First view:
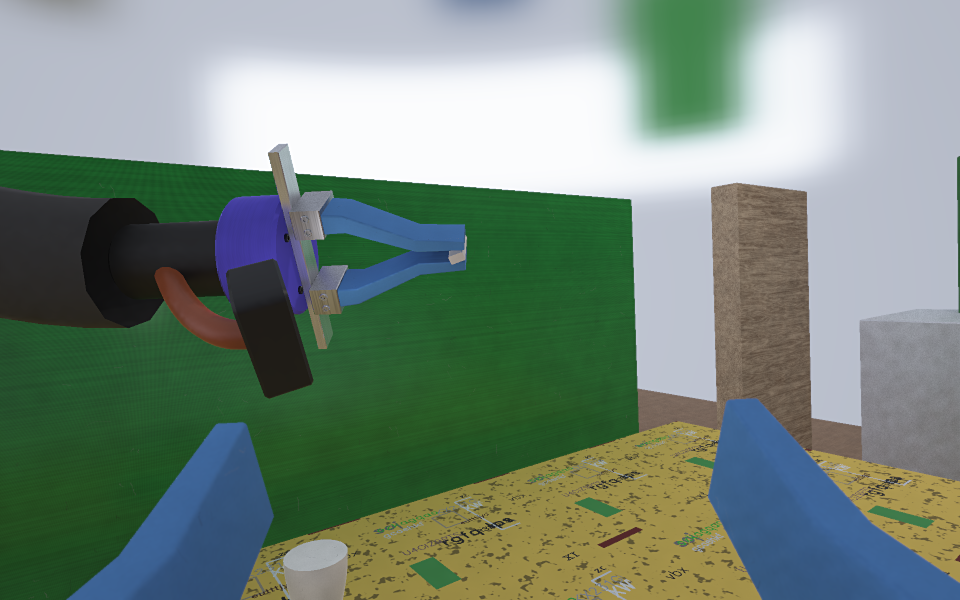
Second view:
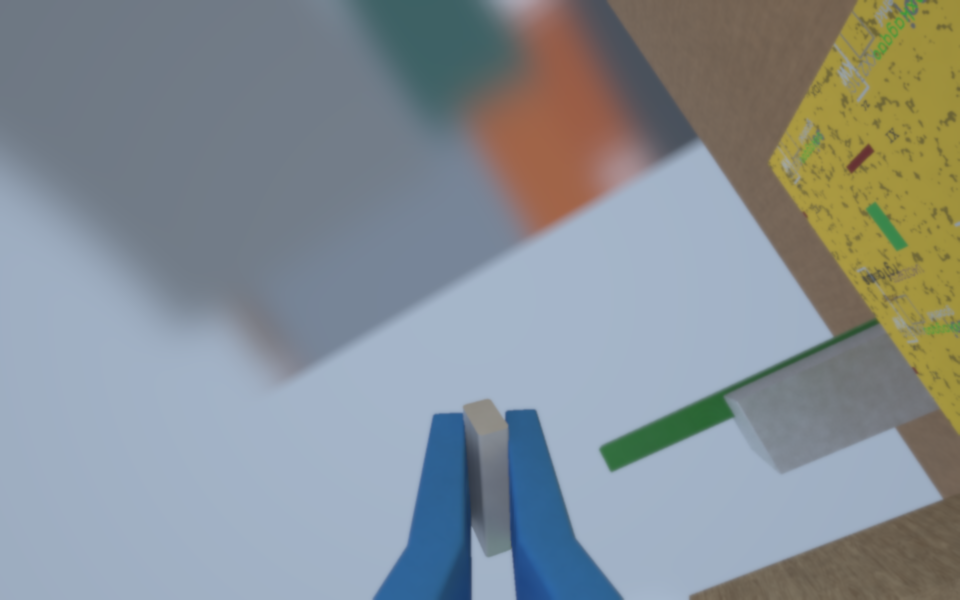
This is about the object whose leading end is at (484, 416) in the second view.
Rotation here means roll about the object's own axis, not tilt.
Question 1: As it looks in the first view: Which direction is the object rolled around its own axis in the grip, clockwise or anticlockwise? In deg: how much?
anticlockwise, 19.4°
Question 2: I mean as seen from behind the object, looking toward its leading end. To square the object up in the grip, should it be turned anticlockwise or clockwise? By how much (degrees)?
anticlockwise, 19.4°
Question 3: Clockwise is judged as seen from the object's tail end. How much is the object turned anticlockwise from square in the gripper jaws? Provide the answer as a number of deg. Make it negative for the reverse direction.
-19.4
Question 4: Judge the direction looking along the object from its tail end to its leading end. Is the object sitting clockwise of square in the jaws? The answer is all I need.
yes
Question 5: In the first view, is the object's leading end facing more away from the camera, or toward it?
toward
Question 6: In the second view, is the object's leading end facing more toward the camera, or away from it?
toward
